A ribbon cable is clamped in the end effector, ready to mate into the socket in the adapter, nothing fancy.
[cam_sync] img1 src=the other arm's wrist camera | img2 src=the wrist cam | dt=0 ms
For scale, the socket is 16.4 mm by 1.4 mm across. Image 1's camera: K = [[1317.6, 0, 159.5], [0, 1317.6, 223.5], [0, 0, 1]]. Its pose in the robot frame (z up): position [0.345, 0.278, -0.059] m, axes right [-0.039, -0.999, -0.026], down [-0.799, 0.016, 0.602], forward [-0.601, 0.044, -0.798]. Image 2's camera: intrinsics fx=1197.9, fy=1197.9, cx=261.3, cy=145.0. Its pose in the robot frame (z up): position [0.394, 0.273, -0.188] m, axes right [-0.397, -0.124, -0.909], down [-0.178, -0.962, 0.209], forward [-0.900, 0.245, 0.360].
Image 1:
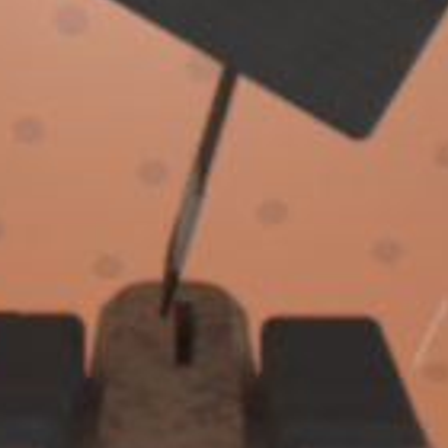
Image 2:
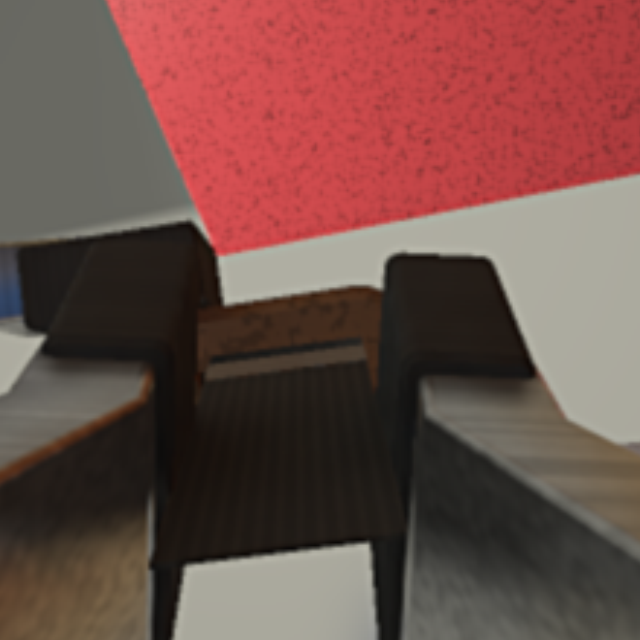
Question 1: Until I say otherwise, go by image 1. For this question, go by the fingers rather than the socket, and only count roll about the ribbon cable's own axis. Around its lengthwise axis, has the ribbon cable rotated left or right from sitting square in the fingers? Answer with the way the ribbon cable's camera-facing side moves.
right

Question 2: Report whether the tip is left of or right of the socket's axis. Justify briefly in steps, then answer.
Tip at (166, 283), socket at (184, 328)
Gap along the axis ≈ 3.4 mm
Pushed straight in, it lands at (166, 323)
Its miss has a component of 18.8 px left
Scale that way ≈ 12.36 px/mm
Offset = 18.8 / 12.36 = 1.5 mm
Final answer: left

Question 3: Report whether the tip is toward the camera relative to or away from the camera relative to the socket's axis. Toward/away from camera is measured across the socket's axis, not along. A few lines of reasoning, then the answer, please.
Tip at (166, 283), socket at (184, 328)
Gap along the axis ≈ 3.4 mm
Pushed straight in, it lands at (166, 323)
Its miss has a component of 5.6 px away from the camera
Scale that way ≈ 4.08 px/mm
Offset = 5.6 / 4.08 = 1.4 mm
Final answer: away

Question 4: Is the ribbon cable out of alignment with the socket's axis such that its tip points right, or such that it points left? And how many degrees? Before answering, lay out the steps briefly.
Tip at (166, 283)
10 mm back along its center line: (200, 168)
If it were straight, that would be at (167, 161)
The difference has a component of 33.2 px right
At about 12.71 px/mm, that's 33.2 / 12.71 = 2.6 mm
Its tail end leans asin(2.6 / 10) = 15° that way, so its tip points left
Final answer: 15° left
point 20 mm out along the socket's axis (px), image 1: (188, 81)
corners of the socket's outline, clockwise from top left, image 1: (176, 297), (192, 297), (194, 365), (176, 365)
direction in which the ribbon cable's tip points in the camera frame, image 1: [-0.27, 0.92, 0.30]
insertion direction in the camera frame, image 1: [-0.01, 0.97, 0.26]
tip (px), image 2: (286, 349)
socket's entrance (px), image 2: (276, 366)
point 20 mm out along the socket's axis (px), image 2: (274, 360)
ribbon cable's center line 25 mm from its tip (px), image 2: (283, 417)
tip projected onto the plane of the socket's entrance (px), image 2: (286, 350)

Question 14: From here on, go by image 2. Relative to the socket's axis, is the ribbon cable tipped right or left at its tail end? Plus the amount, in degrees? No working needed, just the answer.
1° left

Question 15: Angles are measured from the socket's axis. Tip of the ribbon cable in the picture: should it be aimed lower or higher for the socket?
lower
